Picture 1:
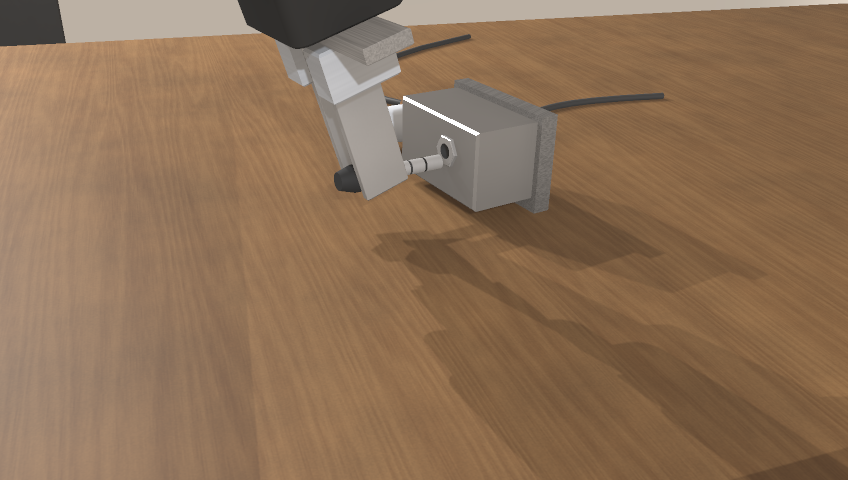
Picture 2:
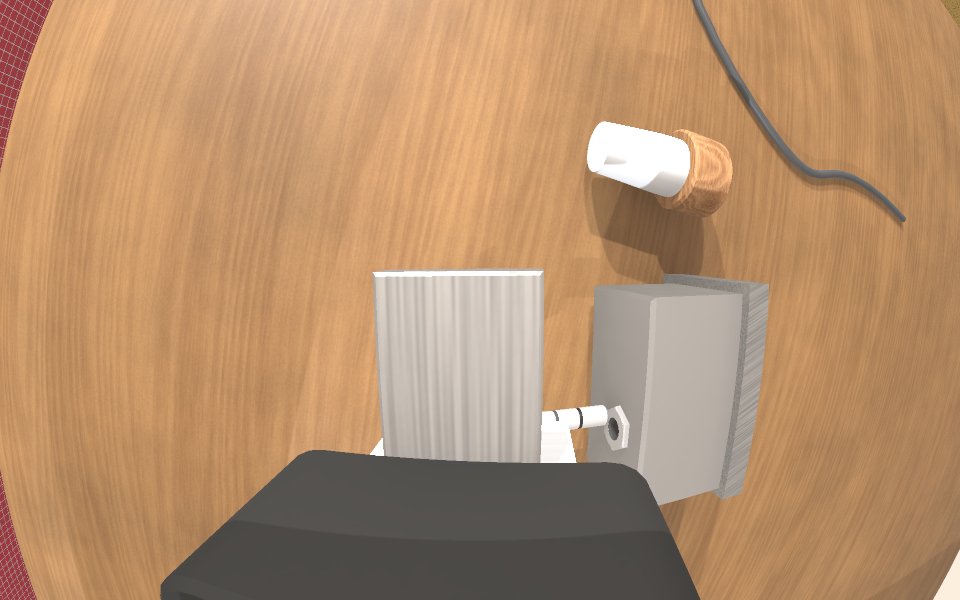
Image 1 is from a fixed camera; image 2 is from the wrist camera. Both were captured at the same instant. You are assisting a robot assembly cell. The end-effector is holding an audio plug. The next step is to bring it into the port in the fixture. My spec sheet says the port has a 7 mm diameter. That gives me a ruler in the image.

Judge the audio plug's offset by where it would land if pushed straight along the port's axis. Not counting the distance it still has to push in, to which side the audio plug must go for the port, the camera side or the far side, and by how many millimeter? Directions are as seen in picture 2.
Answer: To the camera side, 4 mm.
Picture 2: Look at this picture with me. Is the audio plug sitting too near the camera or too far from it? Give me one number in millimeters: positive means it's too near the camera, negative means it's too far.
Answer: -4 mm
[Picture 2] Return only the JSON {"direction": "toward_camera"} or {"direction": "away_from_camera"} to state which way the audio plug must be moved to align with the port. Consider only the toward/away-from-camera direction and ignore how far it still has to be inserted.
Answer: {"direction": "toward_camera"}
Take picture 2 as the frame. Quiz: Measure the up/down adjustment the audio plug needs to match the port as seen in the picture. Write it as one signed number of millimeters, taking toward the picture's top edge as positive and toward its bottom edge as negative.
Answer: -5 mm
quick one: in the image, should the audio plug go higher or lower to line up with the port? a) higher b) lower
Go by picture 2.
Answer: b
